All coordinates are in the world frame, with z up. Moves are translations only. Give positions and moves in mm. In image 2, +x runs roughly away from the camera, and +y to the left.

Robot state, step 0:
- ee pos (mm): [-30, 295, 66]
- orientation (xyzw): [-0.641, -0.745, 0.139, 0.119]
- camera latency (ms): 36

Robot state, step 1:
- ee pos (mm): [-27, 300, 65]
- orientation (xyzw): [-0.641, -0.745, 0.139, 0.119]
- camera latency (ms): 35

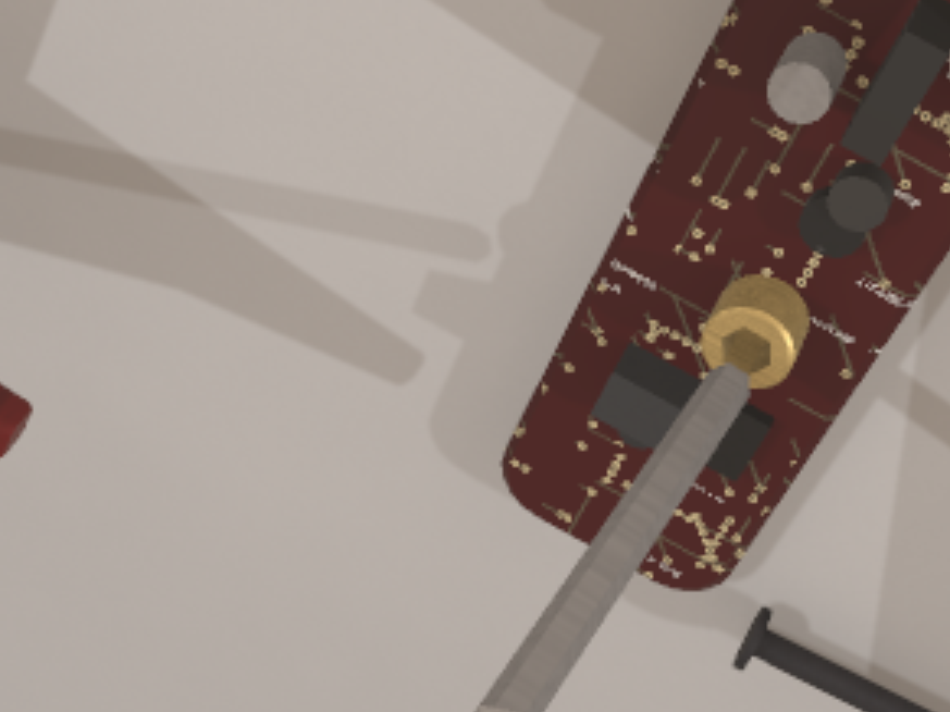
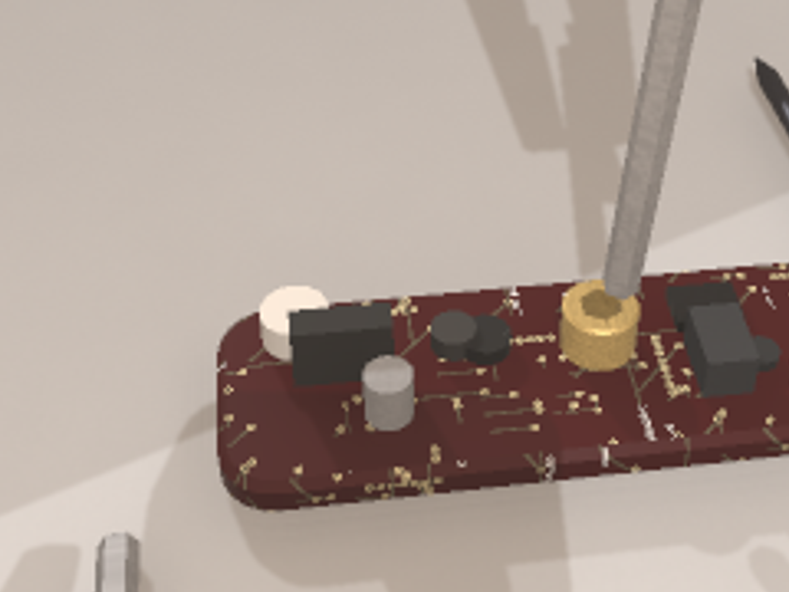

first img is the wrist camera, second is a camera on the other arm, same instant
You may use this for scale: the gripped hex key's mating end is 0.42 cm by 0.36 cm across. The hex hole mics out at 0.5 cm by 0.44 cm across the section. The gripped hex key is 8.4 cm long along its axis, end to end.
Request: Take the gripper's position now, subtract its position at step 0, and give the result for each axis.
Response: [3, 5, -1]
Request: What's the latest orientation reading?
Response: [-0.641, -0.745, 0.139, 0.119]
